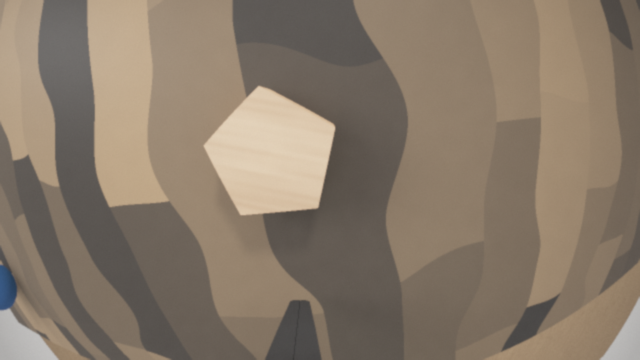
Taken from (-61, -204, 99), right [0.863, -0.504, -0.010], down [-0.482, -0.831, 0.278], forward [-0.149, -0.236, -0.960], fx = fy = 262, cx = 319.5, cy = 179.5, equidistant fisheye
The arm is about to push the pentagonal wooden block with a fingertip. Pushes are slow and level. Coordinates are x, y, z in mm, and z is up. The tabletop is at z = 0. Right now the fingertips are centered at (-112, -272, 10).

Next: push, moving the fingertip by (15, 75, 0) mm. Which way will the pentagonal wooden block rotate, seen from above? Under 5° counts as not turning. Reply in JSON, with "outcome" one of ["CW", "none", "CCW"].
{"outcome": "CW"}

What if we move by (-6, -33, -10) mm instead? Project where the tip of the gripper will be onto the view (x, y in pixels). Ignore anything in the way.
(325, 332)

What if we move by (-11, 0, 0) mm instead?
(280, 312)
